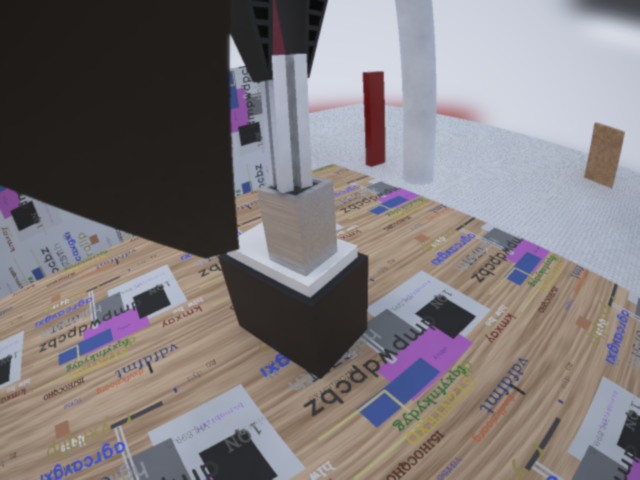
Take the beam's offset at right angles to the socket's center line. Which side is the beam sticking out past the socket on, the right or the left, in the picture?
left
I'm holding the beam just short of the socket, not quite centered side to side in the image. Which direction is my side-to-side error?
Leftward.
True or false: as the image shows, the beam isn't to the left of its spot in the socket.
False
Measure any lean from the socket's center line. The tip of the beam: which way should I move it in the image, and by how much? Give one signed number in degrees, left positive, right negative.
-2°
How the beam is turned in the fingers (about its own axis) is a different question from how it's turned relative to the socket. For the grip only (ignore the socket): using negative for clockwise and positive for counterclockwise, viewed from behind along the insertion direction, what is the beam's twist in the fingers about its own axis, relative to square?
-20°
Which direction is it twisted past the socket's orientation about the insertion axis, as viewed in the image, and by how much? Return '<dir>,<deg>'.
clockwise,21
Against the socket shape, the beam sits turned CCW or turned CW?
CW
